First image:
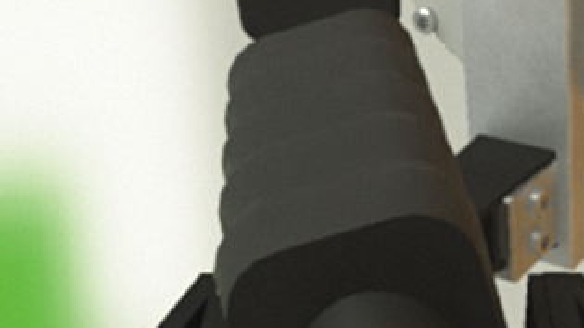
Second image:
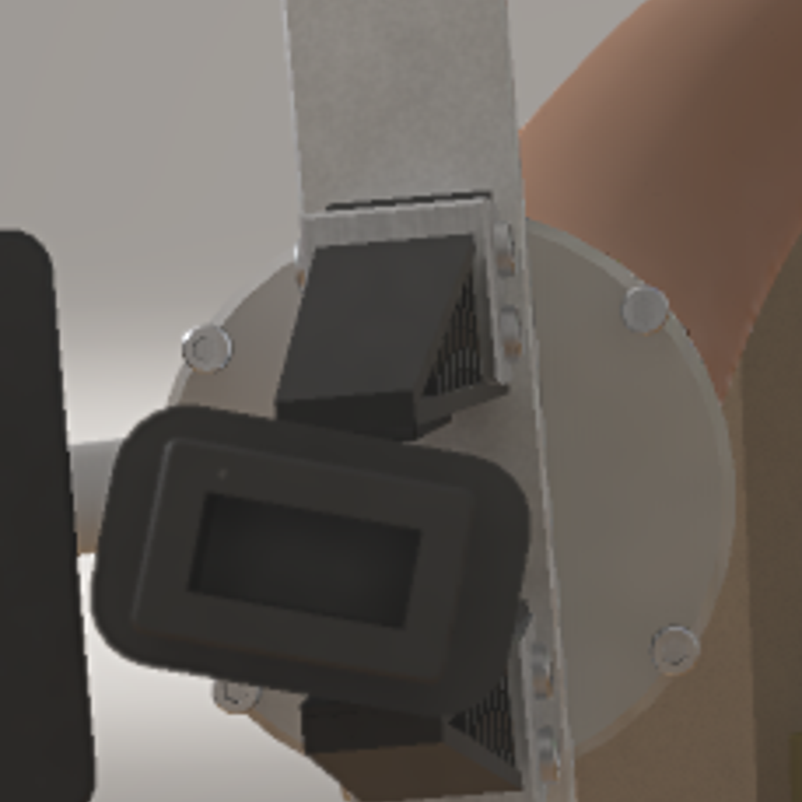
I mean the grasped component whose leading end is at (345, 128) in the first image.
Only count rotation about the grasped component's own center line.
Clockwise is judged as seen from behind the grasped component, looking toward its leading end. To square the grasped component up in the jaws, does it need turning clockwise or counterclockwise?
Clockwise

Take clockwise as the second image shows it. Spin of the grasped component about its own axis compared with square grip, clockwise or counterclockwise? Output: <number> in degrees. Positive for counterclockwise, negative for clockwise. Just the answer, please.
-16

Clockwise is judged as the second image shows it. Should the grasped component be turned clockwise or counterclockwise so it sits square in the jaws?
Counterclockwise

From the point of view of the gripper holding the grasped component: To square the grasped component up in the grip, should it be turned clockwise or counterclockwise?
Clockwise
